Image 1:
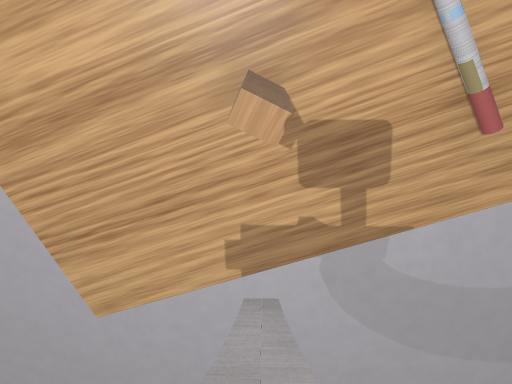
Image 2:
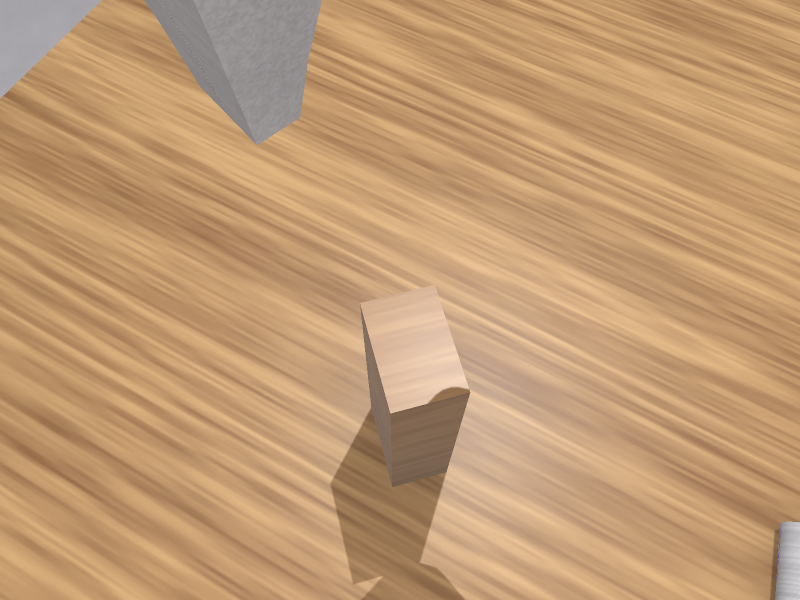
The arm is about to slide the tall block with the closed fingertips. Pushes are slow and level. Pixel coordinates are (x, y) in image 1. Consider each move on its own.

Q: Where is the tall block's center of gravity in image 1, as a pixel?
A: [260, 102]

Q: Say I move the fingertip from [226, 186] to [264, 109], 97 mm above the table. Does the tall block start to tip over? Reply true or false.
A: true

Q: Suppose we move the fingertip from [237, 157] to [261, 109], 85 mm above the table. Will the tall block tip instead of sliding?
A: Yes
